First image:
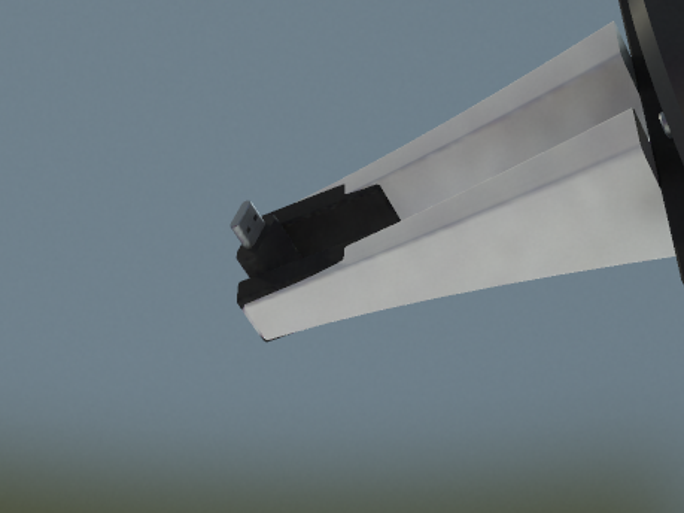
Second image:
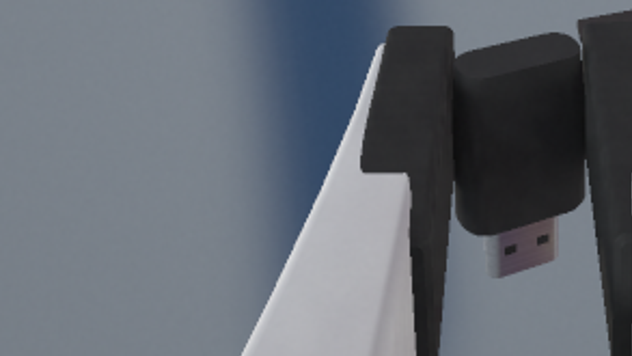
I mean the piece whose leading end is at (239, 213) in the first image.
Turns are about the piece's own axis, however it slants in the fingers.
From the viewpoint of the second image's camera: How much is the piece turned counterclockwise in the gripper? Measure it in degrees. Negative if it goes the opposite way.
+23
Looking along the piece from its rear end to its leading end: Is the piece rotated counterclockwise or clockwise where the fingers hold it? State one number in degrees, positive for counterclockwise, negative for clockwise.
+23
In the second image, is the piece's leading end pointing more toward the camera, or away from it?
away
